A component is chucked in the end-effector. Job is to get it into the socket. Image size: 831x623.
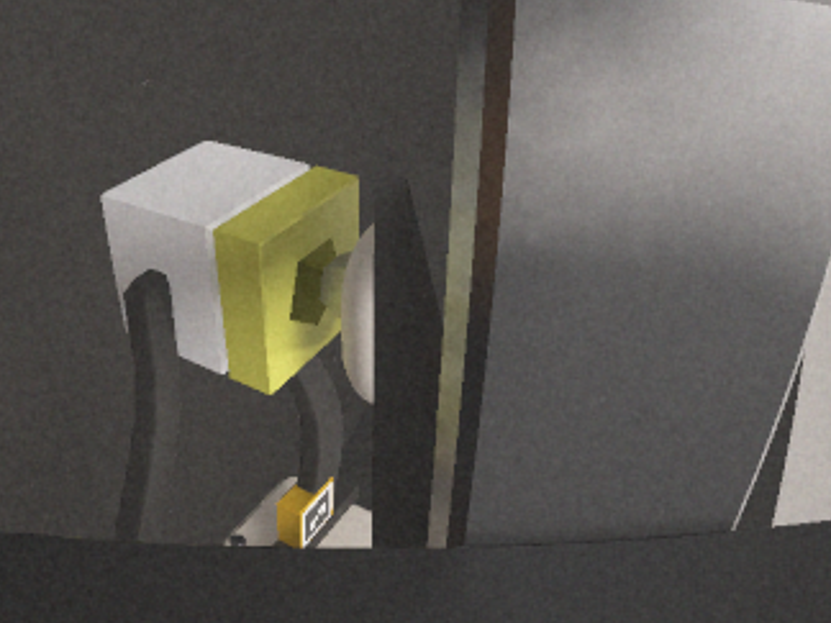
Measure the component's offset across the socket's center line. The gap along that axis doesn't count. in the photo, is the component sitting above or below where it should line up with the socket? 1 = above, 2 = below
1

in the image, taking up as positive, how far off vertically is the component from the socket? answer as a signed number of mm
+1.4 mm

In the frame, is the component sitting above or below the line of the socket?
Above

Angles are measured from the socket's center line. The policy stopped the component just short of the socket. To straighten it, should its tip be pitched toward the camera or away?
Its tip should be pitched away from the camera.

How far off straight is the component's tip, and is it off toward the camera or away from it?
4°, toward the camera

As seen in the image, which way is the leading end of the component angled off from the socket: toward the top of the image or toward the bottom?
bottom

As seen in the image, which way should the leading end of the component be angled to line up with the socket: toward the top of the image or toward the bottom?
top

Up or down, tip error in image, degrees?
Down 4°

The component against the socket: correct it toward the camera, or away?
toward the camera
